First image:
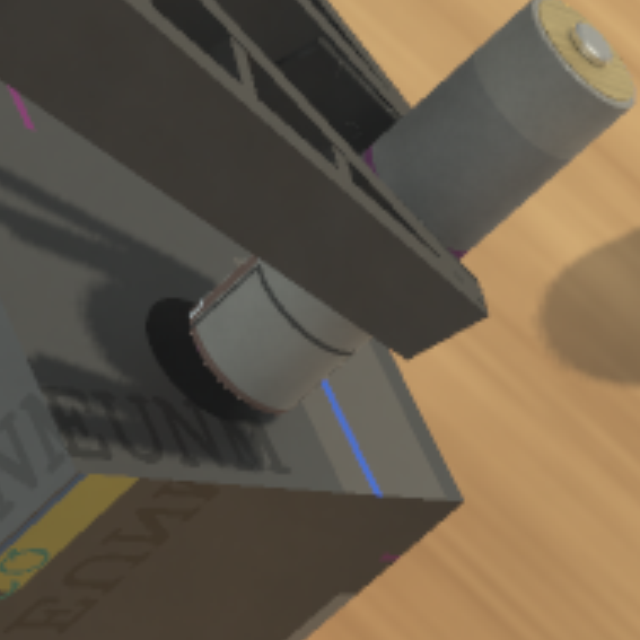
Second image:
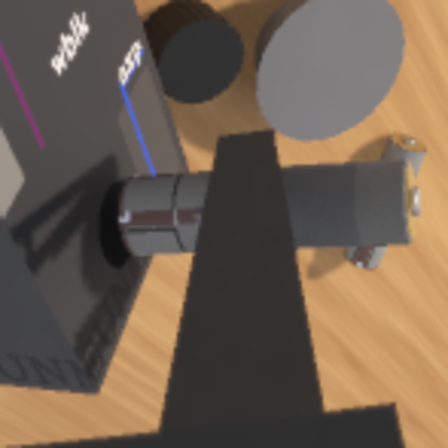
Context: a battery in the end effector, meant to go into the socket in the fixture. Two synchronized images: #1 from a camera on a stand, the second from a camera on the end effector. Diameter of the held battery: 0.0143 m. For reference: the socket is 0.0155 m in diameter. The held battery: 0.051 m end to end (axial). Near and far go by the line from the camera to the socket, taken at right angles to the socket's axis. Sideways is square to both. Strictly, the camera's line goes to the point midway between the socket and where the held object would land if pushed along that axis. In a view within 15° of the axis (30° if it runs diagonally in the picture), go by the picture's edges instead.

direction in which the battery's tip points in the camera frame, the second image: [-0.98, 0.03, 0.21]
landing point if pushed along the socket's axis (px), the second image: x=125, y=215
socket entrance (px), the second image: x=118, y=224
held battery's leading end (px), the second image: x=133, y=216
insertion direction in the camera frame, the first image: [-0.69, 0.61, 0.40]
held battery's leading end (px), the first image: x=240, y=360
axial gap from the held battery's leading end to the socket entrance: 2 mm
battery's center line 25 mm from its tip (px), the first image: x=409, y=208
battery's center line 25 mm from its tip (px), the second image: x=267, y=208
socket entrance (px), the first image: x=207, y=359

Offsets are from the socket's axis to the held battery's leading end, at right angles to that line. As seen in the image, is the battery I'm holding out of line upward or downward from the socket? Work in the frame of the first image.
downward

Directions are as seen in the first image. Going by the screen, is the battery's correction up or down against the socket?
The correction is up on the screen.

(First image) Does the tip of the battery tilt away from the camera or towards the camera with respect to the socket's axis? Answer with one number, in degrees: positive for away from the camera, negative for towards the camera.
-5

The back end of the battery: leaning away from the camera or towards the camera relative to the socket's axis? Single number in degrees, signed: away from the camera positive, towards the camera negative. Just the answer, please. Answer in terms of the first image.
5
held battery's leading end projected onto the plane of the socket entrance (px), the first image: x=230, y=369
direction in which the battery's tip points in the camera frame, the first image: [-0.71, 0.62, 0.32]

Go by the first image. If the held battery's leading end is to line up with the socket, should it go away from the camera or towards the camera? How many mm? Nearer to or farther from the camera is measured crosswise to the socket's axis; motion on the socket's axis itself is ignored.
2 mm towards

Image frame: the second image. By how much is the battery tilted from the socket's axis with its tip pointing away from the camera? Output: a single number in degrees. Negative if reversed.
-2

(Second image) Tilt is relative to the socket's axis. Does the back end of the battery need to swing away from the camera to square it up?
No

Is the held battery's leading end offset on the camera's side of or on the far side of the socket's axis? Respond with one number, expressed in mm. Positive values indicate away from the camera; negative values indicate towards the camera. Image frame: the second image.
3

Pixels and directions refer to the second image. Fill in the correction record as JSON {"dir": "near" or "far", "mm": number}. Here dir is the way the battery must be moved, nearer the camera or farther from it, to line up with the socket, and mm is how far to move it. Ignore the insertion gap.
{"dir": "near", "mm": 3}
